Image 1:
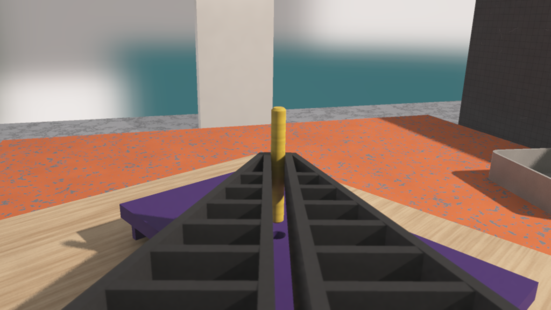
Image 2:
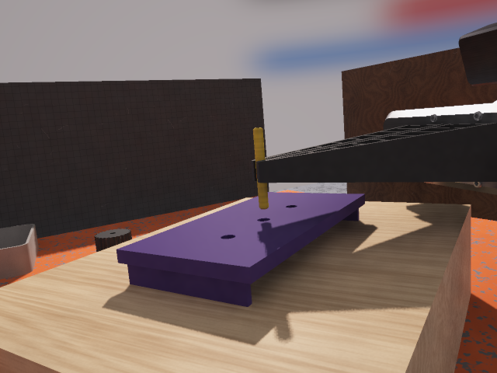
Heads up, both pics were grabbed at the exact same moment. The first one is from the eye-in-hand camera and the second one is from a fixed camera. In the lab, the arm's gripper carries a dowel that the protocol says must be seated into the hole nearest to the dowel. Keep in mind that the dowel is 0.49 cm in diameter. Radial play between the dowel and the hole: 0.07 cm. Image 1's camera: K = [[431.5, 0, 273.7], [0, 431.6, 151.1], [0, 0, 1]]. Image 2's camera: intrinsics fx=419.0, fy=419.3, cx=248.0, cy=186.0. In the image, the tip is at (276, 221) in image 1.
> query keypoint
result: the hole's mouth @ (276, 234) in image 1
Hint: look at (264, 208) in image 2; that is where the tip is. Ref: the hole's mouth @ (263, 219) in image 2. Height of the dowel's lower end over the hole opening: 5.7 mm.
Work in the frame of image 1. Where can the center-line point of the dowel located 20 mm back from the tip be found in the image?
(277, 168)

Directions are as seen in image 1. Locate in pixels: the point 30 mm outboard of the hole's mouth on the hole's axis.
(277, 155)

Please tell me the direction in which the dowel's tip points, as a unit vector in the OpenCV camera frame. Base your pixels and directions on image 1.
[-0.01, 0.96, 0.29]

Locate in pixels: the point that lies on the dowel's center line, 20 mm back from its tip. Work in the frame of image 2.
(261, 170)

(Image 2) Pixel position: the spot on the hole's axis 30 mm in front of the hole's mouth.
(259, 161)

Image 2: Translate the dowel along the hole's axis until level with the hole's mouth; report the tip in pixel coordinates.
(264, 219)

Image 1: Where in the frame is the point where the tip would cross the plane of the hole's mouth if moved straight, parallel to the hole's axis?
(276, 235)

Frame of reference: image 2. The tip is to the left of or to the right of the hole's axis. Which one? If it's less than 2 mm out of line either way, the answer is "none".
none

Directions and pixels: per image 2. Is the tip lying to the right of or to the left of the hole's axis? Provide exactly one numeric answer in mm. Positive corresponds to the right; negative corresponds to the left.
0.6
